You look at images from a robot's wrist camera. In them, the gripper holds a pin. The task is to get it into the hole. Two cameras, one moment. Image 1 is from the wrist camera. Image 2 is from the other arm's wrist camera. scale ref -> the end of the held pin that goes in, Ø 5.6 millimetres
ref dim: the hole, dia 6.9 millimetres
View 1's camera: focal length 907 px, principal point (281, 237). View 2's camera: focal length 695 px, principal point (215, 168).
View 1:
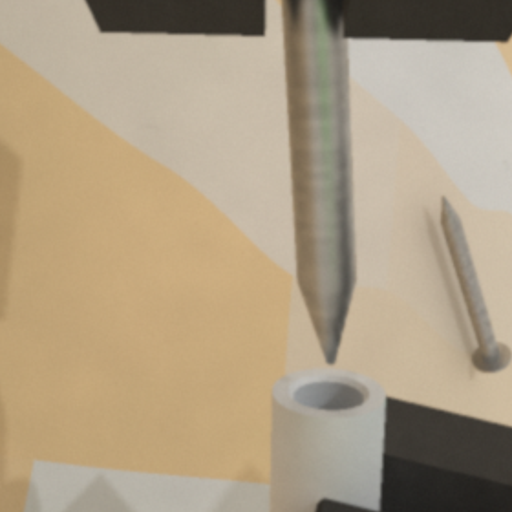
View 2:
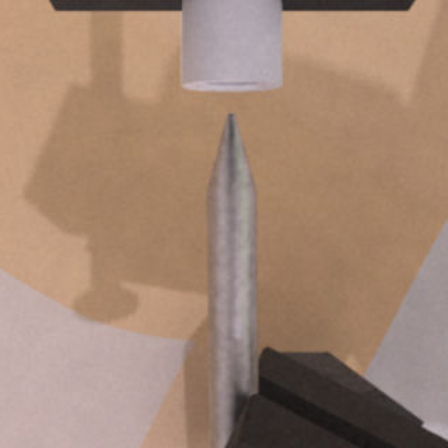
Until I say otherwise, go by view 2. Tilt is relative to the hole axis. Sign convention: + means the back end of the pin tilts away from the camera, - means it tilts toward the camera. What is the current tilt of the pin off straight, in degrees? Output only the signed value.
+5
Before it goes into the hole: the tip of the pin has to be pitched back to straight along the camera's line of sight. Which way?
Away from the lens
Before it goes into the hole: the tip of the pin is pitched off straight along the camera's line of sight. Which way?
Toward the lens
